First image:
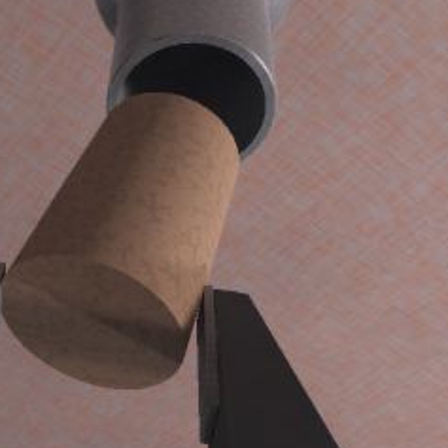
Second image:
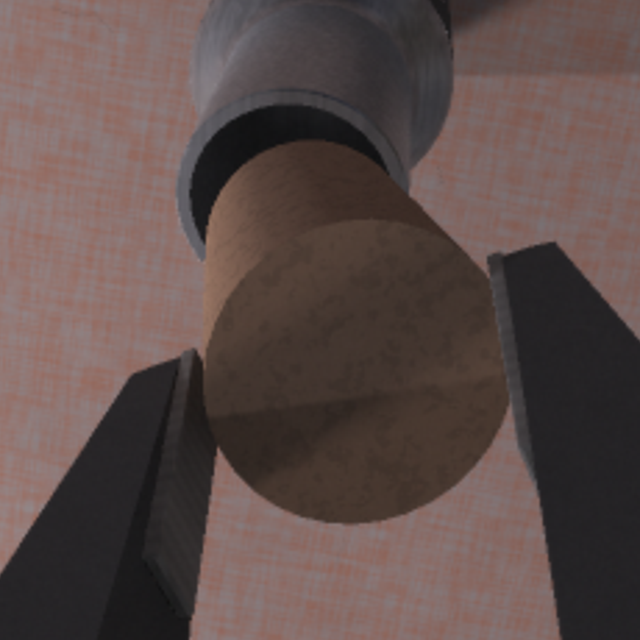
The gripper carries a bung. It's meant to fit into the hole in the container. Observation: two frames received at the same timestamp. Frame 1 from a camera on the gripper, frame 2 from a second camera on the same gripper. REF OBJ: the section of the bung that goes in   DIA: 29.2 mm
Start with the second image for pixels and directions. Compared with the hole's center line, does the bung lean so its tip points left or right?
left
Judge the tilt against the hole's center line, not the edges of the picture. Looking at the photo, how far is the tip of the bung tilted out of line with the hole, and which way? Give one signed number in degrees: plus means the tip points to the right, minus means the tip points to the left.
-10°
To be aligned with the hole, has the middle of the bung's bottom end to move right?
no
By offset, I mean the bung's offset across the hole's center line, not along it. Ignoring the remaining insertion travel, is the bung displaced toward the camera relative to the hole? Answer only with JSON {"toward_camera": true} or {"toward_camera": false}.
{"toward_camera": true}
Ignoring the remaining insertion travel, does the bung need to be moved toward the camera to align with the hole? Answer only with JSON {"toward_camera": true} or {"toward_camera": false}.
{"toward_camera": false}
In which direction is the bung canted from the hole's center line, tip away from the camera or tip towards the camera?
away
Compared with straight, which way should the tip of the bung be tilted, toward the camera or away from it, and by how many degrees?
Toward the camera, 11°
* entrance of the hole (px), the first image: (190, 110)
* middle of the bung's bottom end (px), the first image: (168, 153)
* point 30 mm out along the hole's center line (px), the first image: (189, 206)
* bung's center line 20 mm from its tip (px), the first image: (136, 224)
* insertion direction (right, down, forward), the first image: [0.08, -0.73, 0.68]
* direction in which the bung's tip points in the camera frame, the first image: [0.33, -0.72, 0.61]
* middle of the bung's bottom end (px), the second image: (308, 240)
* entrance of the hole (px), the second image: (291, 200)
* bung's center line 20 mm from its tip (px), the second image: (329, 290)
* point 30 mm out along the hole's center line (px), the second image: (266, 303)
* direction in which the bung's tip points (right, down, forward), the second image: [-0.16, -0.11, 0.98]
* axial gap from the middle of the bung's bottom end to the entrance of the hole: 15.4 mm
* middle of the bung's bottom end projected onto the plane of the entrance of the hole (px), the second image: (318, 192)
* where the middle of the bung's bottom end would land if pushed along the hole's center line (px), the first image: (170, 107)
